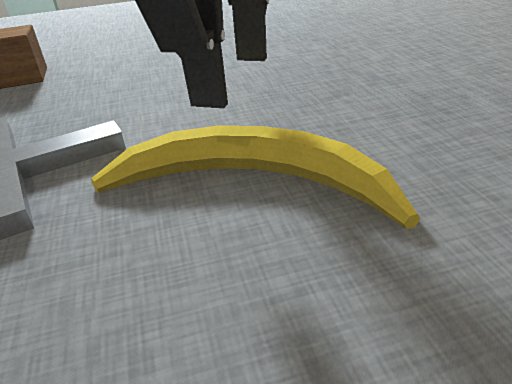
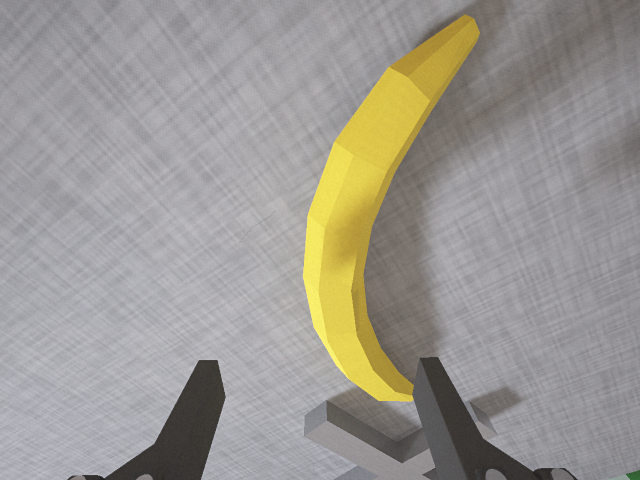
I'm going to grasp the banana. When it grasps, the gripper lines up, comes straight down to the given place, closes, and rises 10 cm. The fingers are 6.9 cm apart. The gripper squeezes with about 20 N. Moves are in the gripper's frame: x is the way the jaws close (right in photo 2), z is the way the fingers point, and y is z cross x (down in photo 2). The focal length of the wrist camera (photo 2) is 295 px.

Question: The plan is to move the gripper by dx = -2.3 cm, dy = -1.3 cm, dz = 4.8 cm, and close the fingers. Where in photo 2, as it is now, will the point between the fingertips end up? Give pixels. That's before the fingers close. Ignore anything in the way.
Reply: (269, 274)

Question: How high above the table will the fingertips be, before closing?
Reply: 0.6 cm

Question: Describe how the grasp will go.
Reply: A finger hits the banana on the way in.

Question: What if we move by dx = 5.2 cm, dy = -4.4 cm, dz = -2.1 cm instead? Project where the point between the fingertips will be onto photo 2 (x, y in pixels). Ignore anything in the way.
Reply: (546, 321)

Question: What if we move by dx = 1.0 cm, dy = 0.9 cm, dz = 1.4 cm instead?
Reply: (342, 364)

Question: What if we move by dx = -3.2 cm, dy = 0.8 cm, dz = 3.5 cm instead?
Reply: (250, 325)

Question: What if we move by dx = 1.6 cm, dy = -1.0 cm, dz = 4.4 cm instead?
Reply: (352, 284)
